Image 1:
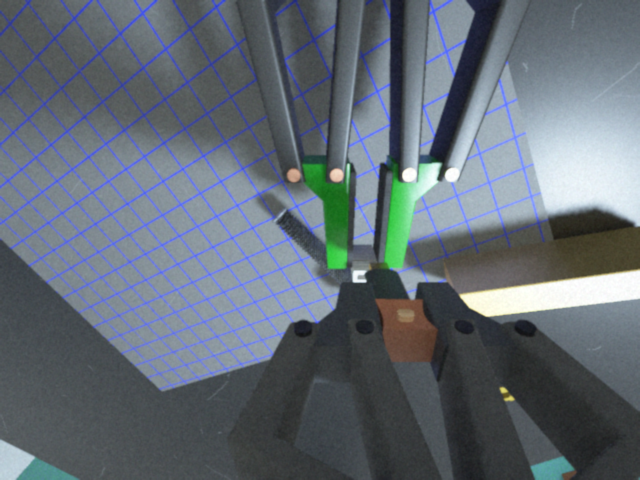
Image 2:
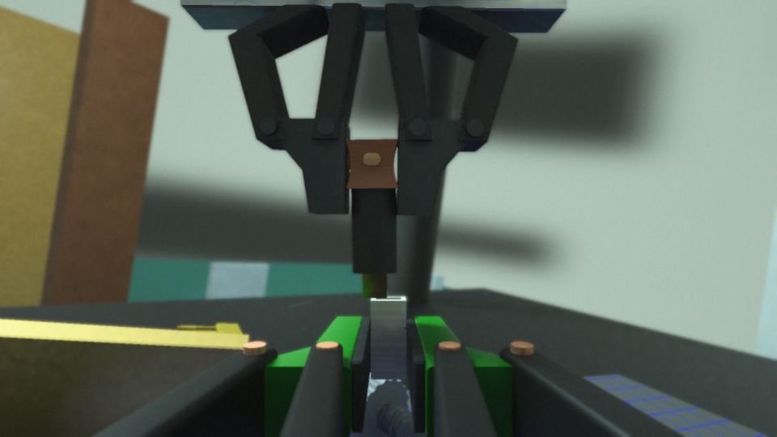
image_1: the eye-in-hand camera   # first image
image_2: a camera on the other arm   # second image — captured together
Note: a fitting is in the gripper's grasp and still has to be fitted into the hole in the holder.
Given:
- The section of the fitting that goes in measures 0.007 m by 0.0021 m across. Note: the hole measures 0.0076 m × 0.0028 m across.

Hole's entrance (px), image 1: (366, 277)
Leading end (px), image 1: (377, 264)
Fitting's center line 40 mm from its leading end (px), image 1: (403, 334)
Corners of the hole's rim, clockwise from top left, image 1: (357, 274), (376, 274), (375, 279), (357, 280)
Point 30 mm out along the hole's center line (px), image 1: (378, 328)
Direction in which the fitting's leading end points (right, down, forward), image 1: [-0.02, -0.42, 0.91]
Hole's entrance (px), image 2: (388, 298)
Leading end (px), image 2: (375, 297)
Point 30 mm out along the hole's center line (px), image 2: (388, 200)
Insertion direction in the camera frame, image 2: [0.00, 1.00, 0.02]
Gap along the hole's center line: 1.8 mm
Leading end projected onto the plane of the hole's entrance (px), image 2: (375, 303)
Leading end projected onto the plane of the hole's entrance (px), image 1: (377, 262)
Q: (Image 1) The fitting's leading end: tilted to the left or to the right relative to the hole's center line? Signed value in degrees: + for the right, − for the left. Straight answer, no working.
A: -1
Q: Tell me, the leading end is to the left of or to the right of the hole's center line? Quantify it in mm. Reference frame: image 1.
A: Right, 5.7 mm
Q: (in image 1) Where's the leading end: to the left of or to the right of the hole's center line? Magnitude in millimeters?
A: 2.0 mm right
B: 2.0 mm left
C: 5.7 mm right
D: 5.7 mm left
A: C
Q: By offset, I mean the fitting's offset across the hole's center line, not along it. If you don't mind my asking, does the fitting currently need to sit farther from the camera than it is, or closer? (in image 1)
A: farther
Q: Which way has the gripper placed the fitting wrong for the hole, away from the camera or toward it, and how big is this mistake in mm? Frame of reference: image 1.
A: Toward the camera, 5.5 mm.
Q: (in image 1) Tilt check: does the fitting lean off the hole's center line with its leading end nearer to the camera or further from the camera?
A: Further
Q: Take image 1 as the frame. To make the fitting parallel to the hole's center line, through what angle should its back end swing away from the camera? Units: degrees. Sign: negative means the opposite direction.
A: 2
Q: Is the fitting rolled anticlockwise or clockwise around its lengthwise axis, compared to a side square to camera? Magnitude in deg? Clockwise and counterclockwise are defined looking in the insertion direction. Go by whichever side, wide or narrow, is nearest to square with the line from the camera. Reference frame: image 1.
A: Clockwise, 23 degrees
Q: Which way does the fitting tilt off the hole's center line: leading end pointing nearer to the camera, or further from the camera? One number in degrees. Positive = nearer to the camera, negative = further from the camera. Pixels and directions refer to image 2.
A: -2
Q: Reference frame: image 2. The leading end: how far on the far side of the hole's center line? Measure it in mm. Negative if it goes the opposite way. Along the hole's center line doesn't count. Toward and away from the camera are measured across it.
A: -6.8
